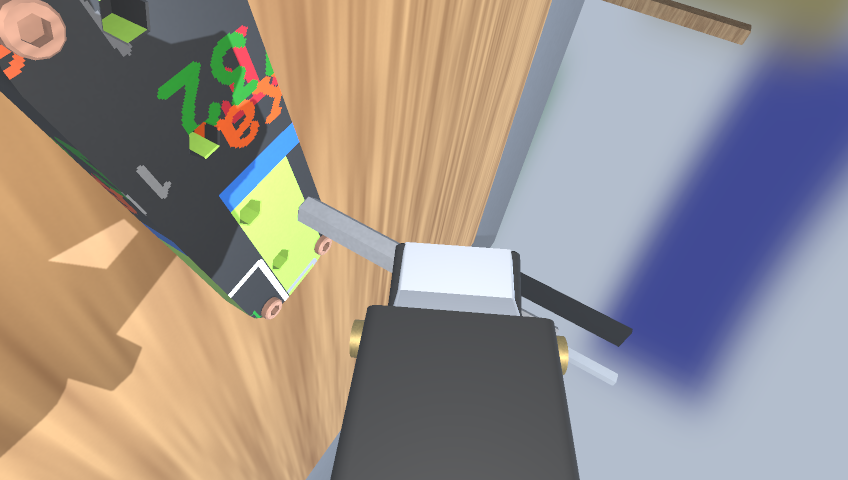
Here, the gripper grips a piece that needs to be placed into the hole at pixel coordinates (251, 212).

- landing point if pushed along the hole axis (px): [252, 179]
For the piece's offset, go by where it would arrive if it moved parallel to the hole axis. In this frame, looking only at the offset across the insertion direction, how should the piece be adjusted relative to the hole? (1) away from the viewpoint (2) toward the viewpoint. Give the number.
1
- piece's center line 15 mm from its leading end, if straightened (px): [365, 241]
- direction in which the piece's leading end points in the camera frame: [-0.86, -0.45, 0.25]
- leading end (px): [305, 208]
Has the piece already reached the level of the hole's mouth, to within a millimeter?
no
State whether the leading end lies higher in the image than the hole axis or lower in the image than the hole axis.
higher
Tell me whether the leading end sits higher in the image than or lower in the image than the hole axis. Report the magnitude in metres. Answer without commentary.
0.0064 m higher
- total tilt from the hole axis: 0°
